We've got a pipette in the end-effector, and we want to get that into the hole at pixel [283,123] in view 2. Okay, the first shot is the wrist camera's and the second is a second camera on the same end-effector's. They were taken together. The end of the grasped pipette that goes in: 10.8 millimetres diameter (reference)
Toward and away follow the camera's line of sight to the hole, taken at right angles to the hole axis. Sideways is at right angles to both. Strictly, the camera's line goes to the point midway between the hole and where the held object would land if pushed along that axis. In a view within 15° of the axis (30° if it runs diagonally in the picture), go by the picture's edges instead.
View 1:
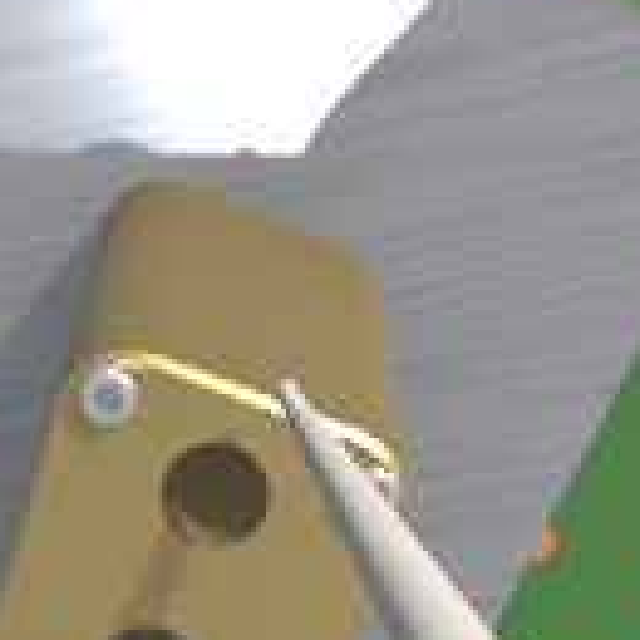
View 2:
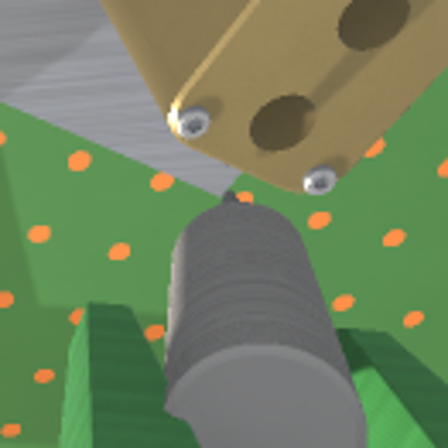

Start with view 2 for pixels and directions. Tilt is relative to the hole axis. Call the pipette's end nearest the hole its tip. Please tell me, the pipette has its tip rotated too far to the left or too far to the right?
Too far to the right.
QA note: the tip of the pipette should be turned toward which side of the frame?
Left
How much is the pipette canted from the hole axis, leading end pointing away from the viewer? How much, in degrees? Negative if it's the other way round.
31.2
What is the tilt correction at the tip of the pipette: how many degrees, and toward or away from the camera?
31.2° toward the camera
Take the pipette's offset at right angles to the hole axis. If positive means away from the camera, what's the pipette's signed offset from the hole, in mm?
+4.6 mm
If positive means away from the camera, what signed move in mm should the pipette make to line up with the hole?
-4.6 mm
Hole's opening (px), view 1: [215, 496]
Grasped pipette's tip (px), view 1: [284, 388]
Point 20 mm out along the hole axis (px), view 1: [210, 570]
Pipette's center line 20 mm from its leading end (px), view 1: [360, 513]
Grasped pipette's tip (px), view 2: [229, 195]
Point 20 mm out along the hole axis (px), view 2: [324, 183]
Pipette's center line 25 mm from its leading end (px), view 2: [233, 223]
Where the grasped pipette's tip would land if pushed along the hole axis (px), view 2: [220, 181]
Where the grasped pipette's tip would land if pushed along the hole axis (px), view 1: [283, 373]
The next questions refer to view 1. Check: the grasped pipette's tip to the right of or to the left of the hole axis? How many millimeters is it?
7.4 mm right
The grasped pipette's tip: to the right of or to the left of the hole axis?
Right
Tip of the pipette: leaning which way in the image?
Left
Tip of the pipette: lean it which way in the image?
Right
